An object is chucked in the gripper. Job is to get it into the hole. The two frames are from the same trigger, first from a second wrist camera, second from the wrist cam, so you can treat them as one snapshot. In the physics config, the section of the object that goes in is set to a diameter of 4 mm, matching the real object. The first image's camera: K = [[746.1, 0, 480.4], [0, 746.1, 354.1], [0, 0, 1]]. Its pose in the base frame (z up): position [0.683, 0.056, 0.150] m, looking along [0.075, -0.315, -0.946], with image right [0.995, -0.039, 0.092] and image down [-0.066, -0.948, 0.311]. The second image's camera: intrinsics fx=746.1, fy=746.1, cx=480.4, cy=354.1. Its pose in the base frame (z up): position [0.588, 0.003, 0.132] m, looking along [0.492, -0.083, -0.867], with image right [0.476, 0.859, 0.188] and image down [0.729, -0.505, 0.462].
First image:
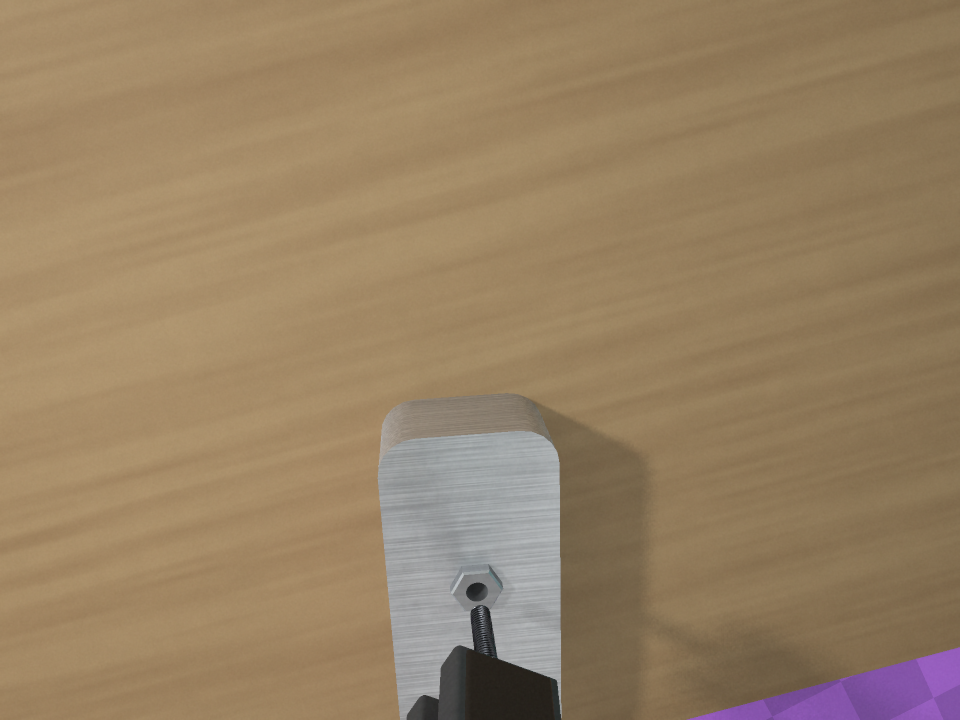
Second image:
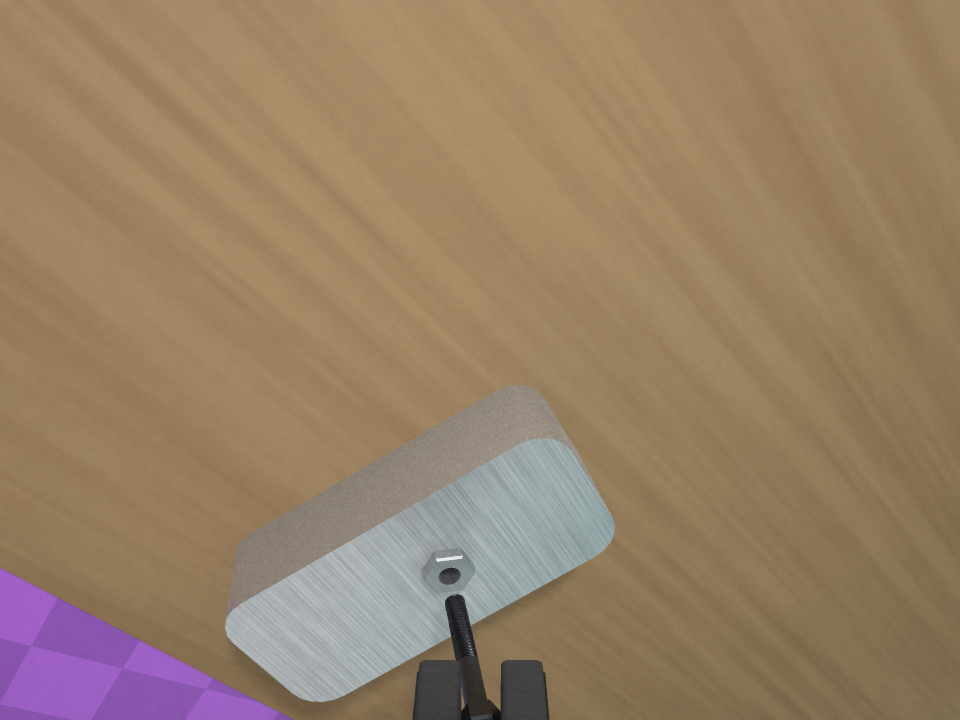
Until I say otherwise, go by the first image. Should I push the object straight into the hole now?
Yes. It's lined up and straight, so push it straight in.
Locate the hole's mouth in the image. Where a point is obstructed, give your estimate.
(477, 592)
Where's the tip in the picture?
(480, 613)
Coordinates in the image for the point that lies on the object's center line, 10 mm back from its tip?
(485, 648)
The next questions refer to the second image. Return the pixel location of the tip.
(454, 601)
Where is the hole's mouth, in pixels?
(449, 576)
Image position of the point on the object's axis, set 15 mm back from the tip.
(468, 665)
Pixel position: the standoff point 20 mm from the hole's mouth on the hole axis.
(466, 658)
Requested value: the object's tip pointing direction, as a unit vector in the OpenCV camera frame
[-0.19, -0.46, 0.87]
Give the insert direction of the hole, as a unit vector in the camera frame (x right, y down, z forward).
[-0.19, -0.46, 0.87]
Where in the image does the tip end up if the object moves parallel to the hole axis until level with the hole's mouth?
(449, 576)
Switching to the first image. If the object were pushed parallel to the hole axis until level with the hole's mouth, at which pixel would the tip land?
(477, 592)
